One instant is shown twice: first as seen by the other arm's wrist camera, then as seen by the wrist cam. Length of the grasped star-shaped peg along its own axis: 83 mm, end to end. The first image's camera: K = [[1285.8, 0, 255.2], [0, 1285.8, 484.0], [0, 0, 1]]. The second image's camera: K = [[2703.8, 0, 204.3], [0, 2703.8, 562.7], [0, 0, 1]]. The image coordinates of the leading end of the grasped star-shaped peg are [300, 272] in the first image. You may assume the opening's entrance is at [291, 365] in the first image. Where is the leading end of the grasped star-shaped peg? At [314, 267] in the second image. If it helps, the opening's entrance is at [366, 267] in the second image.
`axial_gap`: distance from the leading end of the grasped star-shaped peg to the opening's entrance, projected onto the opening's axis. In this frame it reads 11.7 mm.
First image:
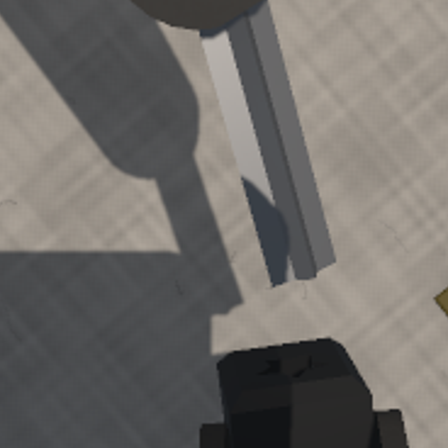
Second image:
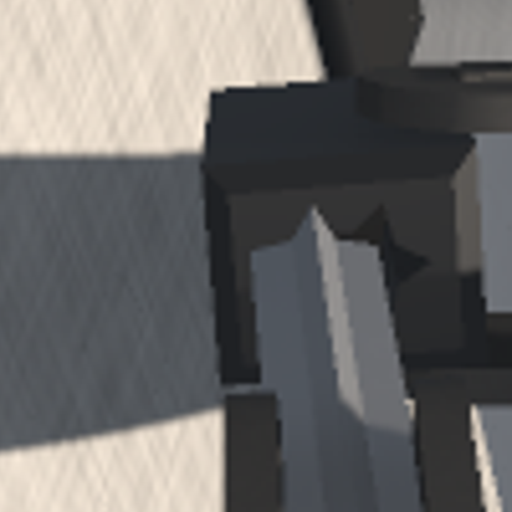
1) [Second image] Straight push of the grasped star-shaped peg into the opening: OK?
No. Tilt the grasped star-shaped peg's back end 2.2° left and 9.0° up in the image, pivoting on its tip. Roll it 15.4° clockwise, as seen from its back end. Shift the grasped star-shaped peg 5 mm right and 3 mm down in the image. Then guide it straight in.

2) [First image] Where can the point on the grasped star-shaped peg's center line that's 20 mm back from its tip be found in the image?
[260, 129]

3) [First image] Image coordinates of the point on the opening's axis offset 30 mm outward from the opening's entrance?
[266, 143]

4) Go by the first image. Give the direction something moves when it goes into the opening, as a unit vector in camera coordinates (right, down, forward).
[0.12, 0.91, 0.39]

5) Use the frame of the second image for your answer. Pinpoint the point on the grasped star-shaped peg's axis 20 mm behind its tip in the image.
[328, 372]

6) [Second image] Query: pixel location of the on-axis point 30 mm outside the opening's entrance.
[380, 359]

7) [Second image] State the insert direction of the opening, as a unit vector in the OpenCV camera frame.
[0.02, -0.33, 0.94]

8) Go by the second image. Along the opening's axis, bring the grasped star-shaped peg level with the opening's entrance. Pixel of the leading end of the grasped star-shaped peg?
[311, 236]

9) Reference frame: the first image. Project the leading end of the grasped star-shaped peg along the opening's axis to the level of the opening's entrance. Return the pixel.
[308, 353]

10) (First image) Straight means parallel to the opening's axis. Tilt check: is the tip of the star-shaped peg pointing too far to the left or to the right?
right

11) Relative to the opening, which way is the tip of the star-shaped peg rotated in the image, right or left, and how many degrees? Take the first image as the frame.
Right, 9.0 degrees

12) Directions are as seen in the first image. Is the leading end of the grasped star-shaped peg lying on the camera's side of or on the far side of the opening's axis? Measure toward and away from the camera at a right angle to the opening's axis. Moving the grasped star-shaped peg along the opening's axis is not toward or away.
far side

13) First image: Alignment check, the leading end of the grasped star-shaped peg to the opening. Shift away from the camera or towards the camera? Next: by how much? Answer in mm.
5 mm towards
